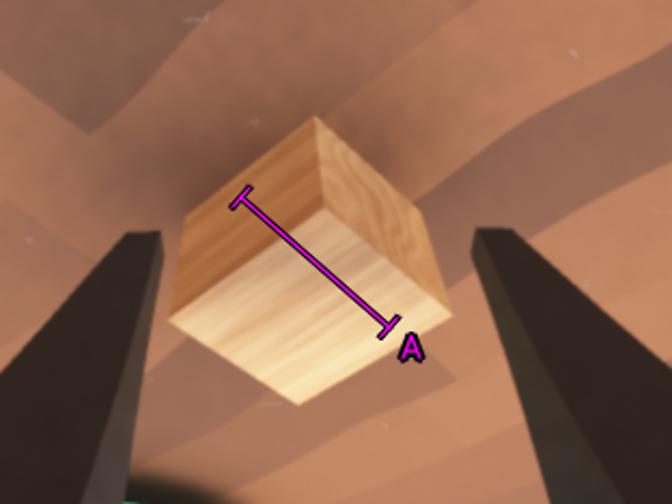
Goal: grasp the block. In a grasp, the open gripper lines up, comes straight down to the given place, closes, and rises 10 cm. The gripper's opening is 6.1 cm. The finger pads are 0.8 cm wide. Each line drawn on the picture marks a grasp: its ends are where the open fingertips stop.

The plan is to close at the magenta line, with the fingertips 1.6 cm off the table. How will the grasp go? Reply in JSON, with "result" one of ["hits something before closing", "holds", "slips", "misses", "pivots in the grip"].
{"result": "holds"}
